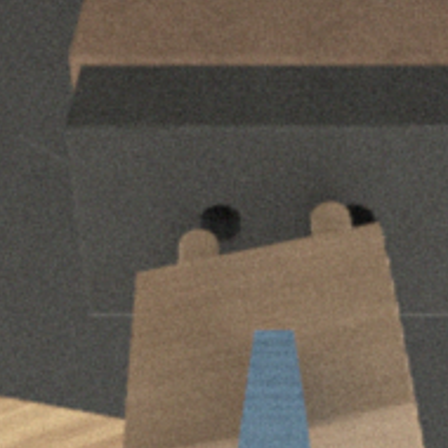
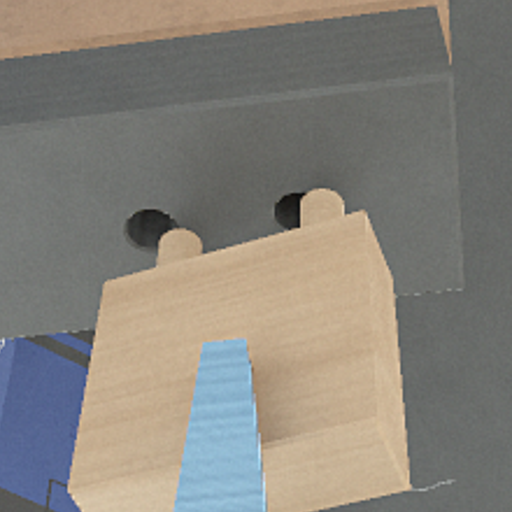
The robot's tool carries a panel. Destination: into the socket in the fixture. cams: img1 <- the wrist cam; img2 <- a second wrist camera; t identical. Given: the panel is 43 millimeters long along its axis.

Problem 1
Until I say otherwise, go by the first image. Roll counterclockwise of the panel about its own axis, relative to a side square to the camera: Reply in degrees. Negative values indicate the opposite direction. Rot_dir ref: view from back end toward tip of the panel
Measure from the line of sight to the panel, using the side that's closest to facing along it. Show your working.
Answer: Across its tip, its midline runs from (180, 246) to (347, 211)
Square to the camera, that would run from (177, 233) to (349, 224)
So it's rolled about 11° counterclockwise
Answer: 11

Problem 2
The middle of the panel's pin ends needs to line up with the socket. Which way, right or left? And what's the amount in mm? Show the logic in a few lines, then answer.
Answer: Tip at (263, 228), socket at (287, 224)
Gap along the axis ≈ 0.9 mm
Pushed straight in, it lands at (263, 224)
Its miss has a component of 23.4 px left
Scale that way ≈ 7.27 px/mm
Offset = 23.4 / 7.27 = 3.2 mm
Answer: 3.2 mm right

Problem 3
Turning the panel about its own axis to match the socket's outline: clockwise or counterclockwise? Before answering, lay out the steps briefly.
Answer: Across its tip, its midline runs from (180, 246) to (347, 211)
Matched to the socket, that would run from (177, 231) to (349, 226)
So it's rolled about 13° counterclockwise
Answer: clockwise

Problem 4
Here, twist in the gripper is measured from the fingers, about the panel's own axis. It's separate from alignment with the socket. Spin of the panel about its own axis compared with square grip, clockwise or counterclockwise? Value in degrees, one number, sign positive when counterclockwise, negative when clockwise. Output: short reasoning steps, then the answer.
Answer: Across its tip, its midline runs from (180, 246) to (347, 211)
Square in the fingers, that would run from (177, 231) to (349, 226)
So it's rolled about 13° counterclockwise
Answer: 13

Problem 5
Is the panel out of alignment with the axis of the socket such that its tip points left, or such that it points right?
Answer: left

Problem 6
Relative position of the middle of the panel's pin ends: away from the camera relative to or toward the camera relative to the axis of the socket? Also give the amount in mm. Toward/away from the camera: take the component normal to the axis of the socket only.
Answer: 0.1 mm away
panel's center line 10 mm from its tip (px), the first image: (266, 275)
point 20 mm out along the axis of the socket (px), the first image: (288, 321)
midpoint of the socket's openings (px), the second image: (224, 222)
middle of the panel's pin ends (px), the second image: (250, 223)
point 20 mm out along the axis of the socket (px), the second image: (223, 331)
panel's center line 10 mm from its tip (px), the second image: (248, 276)
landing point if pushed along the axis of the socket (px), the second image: (250, 218)

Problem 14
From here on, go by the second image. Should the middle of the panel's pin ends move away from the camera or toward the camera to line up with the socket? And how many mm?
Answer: 0.5 mm away

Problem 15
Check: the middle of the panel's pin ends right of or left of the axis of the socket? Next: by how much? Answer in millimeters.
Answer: 3.2 mm right

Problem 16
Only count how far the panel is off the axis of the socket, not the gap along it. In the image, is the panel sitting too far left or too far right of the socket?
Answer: Right
